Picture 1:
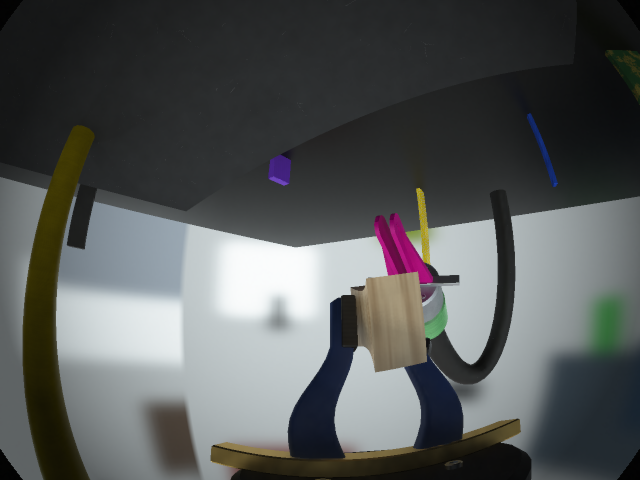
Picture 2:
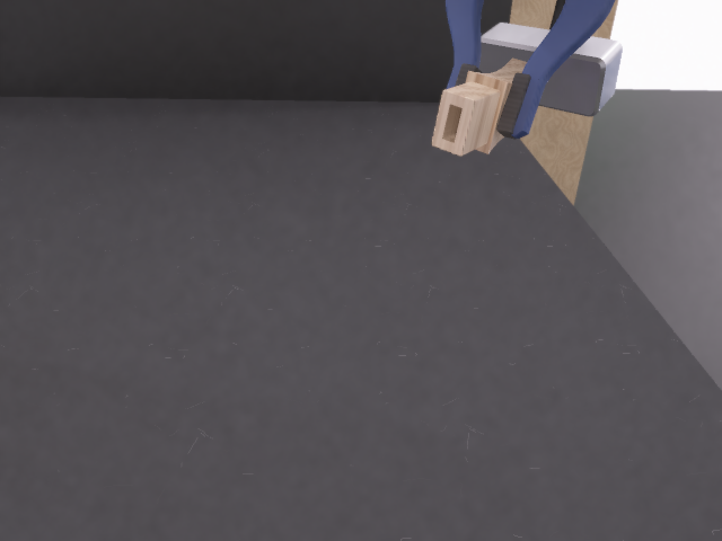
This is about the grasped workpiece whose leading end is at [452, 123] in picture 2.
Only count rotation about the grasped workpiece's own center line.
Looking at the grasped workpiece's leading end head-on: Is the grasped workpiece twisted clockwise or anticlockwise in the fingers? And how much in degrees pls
Clockwise, 6°

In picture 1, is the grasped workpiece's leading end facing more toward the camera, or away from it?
Away

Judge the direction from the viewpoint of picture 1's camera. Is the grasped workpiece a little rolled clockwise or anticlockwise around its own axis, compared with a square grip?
Anticlockwise
